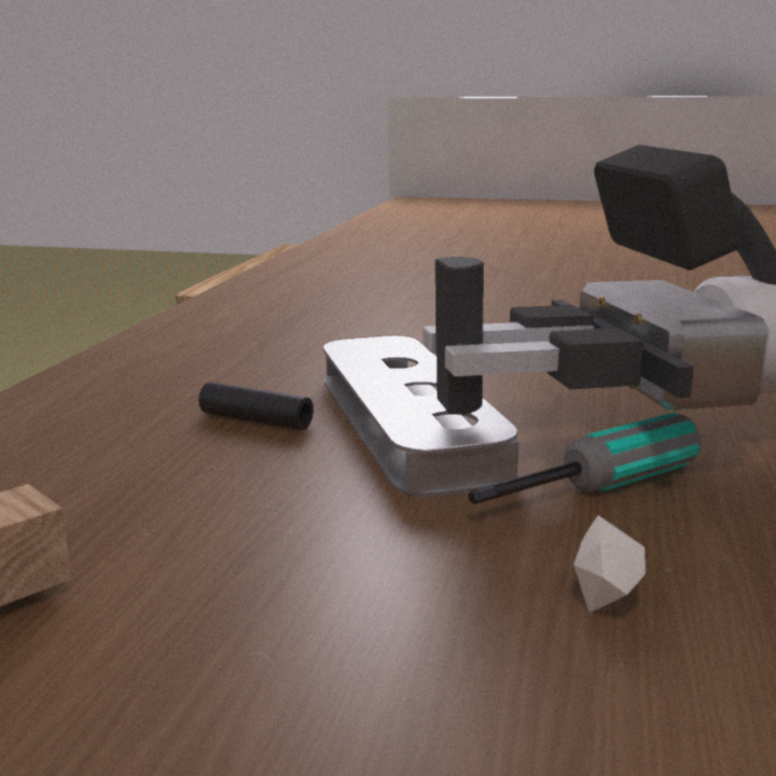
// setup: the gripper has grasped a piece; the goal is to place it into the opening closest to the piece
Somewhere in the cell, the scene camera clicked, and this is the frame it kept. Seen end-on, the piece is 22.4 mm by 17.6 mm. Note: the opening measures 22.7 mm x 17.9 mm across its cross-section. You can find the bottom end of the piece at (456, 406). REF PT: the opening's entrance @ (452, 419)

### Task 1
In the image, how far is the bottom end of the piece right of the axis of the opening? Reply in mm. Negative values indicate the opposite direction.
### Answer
1.8

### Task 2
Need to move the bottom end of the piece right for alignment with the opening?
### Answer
no

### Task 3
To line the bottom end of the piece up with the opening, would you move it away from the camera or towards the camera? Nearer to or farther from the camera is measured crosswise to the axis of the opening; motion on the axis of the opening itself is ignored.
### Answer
away
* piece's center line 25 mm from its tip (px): (456, 350)
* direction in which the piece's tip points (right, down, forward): [0.03, 0.94, 0.34]
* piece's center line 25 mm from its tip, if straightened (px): (457, 350)
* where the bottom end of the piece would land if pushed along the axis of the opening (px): (456, 422)
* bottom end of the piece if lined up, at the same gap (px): (452, 403)
